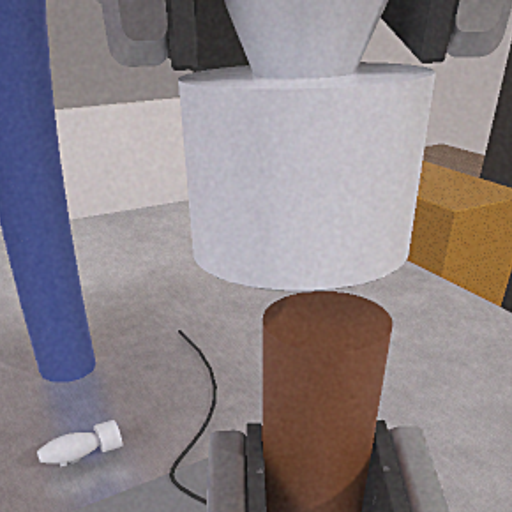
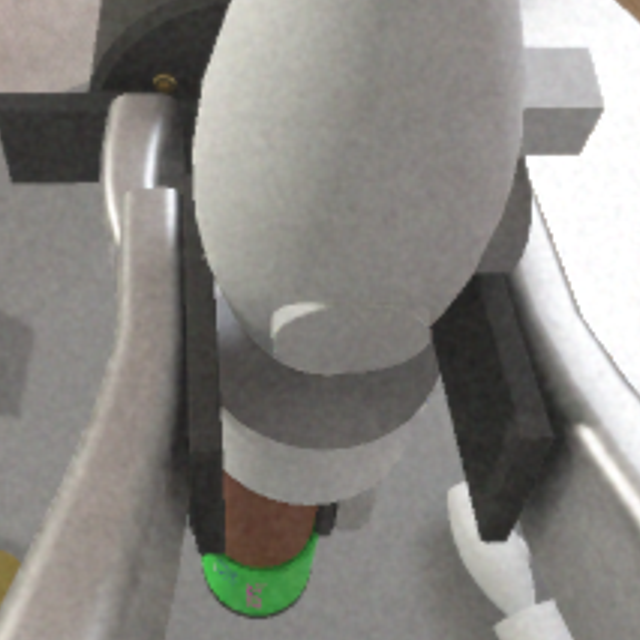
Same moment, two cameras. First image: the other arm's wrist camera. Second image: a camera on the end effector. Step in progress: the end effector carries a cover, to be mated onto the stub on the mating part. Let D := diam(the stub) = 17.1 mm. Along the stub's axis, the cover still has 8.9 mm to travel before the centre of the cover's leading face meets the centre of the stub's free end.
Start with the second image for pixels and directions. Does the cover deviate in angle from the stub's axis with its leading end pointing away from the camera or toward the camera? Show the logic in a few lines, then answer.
Leading end at (303, 396)
50 mm back along its center line: (353, 138)
If it were straight, that would be at (343, 121)
The difference has a component of 16.2 px toward the camera
At about 10.05 px/mm, that's 16.2 / 10.05 = 1.6 mm
Its tail end leans asin(1.6 / 50) = 2° that way, so its leading end points away from the camera
=> Away

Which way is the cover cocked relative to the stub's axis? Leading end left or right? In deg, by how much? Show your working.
Leading end at (303, 396)
50 mm back along its center line: (353, 138)
If it were straight, that would be at (343, 121)
The difference has a component of 11.8 px right
At about 13.36 px/mm, that's 11.8 / 13.36 = 0.9 mm
Its tail end leans asin(0.9 / 50) = 1° that way, so its leading end points left
=> Left, 1°

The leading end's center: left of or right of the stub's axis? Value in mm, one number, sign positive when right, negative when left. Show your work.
Leading end at (303, 396), stub at (267, 418)
Gap along the axis ≈ 8.9 mm
Pushed straight on, it lands at (298, 425)
Its miss has a component of 32.4 px right
Scale that way ≈ 7.93 px/mm
Offset = 32.4 / 7.93 = 4.1 mm
=> 4.1
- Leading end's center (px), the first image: (299, 250)
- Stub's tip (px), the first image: (326, 318)
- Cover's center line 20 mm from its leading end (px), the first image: (304, 52)
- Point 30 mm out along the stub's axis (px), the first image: (350, 40)
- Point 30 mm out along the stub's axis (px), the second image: (275, 300)
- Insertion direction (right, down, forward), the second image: [0.02, 0.57, 0.82]
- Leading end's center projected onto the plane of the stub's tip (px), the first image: (296, 316)

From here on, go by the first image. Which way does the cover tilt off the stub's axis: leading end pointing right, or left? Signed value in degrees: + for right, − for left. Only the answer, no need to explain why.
1

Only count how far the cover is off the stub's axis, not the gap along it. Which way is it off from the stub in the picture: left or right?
Left
